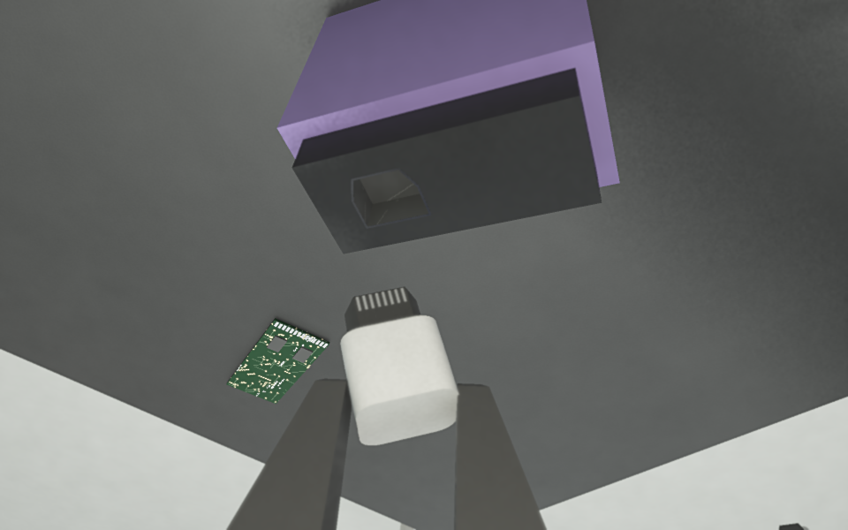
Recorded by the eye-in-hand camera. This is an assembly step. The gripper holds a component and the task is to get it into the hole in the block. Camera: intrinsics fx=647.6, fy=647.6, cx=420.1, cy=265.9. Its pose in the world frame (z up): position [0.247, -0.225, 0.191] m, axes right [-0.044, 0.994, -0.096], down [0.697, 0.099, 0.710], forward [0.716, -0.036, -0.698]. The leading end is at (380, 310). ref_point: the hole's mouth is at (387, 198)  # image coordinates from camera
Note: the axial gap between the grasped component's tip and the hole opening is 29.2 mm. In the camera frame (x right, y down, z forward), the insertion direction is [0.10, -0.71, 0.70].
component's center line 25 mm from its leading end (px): (407, 413)
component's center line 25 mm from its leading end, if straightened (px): (362, 410)
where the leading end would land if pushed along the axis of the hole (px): (397, 220)

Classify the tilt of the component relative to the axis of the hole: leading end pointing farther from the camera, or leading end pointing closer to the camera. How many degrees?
closer, 1 degree

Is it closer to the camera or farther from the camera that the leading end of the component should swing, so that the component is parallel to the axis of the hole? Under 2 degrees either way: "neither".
neither

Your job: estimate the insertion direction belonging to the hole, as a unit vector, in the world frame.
[0.00, 0.00, -1.00]

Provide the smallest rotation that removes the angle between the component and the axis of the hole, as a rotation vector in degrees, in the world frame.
[20, -4, 0]

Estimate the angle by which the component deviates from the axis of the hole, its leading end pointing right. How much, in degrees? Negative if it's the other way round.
-20

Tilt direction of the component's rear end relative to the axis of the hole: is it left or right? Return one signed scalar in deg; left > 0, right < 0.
-20

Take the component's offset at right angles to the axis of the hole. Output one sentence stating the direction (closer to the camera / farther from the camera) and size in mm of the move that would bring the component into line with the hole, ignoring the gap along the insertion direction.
Move it 6.5 mm closer to the camera.

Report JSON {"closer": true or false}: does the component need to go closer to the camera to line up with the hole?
{"closer": true}

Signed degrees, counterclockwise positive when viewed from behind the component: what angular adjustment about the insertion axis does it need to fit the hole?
+19

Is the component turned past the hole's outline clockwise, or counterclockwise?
clockwise

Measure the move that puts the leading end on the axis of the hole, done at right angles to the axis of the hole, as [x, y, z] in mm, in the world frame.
[-6.9, -2.6, 0.0]

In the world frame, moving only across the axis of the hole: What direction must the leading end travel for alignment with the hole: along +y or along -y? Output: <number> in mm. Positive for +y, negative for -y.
-2.6
